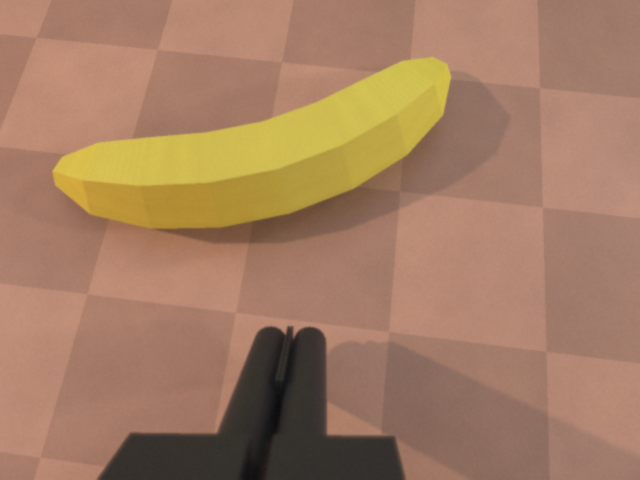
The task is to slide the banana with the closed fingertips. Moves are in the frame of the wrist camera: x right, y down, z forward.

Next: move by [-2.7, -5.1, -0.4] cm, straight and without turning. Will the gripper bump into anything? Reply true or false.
false
